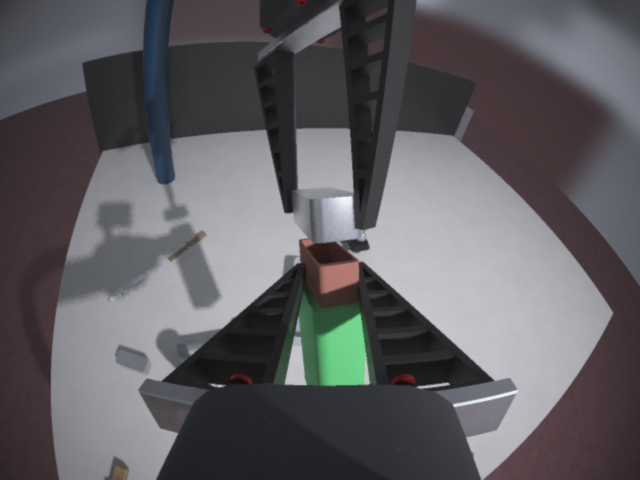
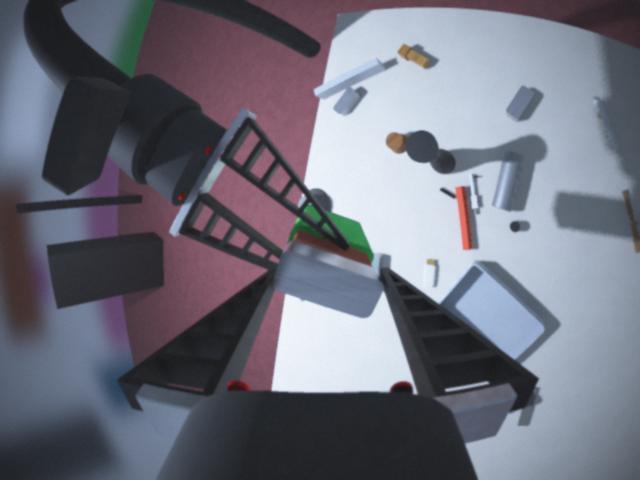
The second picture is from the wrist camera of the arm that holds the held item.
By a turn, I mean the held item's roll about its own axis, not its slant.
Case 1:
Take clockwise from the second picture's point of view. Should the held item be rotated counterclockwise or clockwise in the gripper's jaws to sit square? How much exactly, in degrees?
21° counterclockwise
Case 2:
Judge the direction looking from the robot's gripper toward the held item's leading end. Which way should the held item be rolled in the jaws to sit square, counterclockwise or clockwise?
counterclockwise
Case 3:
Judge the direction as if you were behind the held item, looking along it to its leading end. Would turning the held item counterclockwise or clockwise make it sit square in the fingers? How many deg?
21° counterclockwise
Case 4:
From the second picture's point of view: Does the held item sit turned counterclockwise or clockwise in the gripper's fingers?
clockwise
